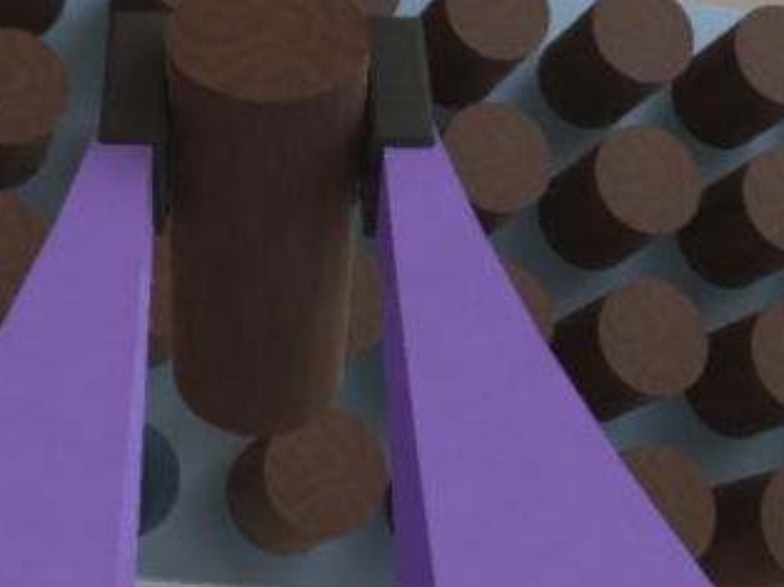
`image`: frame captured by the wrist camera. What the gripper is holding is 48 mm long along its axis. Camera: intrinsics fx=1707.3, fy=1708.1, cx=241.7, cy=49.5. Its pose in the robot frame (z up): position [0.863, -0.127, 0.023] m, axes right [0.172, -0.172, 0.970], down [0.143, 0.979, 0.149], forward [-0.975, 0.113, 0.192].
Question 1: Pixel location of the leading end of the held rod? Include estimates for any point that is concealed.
[257, 367]

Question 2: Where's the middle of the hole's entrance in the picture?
[120, 477]

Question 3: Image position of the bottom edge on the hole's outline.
[118, 540]

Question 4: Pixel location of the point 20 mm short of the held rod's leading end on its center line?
[261, 243]

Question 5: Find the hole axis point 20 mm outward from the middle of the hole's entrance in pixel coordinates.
[143, 457]

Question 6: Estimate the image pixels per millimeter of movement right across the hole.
6.2

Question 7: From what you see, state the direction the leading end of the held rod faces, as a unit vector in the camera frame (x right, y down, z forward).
[-0.01, 0.76, 0.64]

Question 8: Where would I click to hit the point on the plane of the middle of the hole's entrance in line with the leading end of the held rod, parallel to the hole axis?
[121, 479]

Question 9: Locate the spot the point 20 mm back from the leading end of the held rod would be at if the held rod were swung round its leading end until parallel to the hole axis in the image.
[305, 327]

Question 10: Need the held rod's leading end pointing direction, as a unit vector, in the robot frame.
[-0.52, 0.82, 0.22]

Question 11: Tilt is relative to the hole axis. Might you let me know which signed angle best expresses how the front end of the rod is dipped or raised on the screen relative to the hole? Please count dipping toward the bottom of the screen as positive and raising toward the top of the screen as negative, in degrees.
+28°

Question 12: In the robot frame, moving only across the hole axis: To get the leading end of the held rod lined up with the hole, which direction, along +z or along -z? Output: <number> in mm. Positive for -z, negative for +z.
+0.2

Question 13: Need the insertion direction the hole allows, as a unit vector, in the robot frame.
[-0.86, 0.50, 0.00]

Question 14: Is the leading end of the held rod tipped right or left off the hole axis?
Right

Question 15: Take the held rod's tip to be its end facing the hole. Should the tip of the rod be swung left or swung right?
It should be swung left.

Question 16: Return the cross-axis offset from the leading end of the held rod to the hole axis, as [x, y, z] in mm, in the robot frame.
[-0.2, -0.3, -0.2]

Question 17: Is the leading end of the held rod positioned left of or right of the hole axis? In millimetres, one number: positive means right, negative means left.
+0.2
